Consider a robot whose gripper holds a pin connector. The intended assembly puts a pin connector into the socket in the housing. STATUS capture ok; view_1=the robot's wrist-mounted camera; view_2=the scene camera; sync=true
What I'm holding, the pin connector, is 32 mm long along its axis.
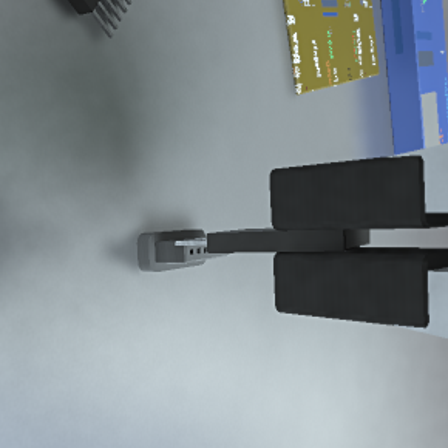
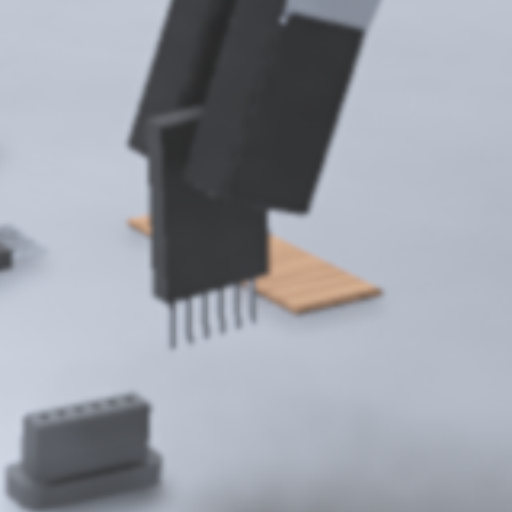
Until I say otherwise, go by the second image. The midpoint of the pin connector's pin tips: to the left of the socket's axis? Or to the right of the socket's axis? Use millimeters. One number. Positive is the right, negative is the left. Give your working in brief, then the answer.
Tip at [213, 335], socket at [87, 407]
Gap along the axis ≈ 8.3 mm
Pushed straight in, it lands at [209, 392]
Its miss has a component of 120.6 px to the right
Scale that way ≈ 7.54 px/mm
Offset = 120.6 / 7.54 = 16.0 mm
=> 16.0
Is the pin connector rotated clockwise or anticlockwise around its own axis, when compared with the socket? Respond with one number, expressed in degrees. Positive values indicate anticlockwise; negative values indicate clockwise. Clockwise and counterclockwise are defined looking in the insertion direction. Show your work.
Across its tip, its midline runs from [170, 348] to [255, 322]
Matched to the socket, that would run from [170, 348] to [255, 322]
So it's rolled about 0°
=> 0
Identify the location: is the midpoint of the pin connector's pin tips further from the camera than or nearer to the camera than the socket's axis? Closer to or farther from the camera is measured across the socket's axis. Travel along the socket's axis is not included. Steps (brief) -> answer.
The second image: tip at [213, 335], socket at [87, 407]
The first image: tip at [193, 241], socket at [209, 249]
Let g be the gap along the axis, d the offset away from the second image's camera, and s the offset to the right in the second image
s ≈ 16.0 mm
In the second image it looks 10.3 mm out along the axis: 0.91 g + 0.41 d - 0.01 s = 10.3
In the first image it looks -1.6 mm across the axis (down is positive): 0.88 d - 0.48 s = -1.6
Solving: g = 8.4 mm, d = 6.9 mm
=> Further
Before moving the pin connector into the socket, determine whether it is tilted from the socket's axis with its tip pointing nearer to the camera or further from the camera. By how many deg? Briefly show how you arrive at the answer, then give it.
Tip at [213, 335]
20 mm back along its center line: [209, 196]
If it were straight, that would be at [222, 193]
The difference has a component of 3.1 px nearer to the camera
At about 2.51 px/mm, that's 3.1 / 2.51 = 1.2 mm
Its rear end leans asin(1.2 / 20) = 3° that way, so its tip points further from the camera
=> 3° further
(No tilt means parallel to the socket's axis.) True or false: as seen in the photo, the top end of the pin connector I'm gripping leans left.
True
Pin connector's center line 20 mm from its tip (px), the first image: [291, 238]
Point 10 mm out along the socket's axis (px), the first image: [248, 249]
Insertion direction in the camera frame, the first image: [-0.87, 0.01, 0.50]
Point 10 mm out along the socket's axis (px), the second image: [91, 337]
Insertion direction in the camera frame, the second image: [-0.07, 0.94, 0.33]
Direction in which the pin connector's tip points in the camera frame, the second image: [0.01, 0.92, 0.40]
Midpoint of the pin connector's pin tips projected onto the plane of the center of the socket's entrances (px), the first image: [159, 241]
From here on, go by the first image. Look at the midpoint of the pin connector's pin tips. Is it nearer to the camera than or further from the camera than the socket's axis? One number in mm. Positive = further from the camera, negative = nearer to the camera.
-17.3
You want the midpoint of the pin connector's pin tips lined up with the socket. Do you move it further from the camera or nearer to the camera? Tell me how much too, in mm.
17.3 mm further
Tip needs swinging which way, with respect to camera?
Away from the camera.
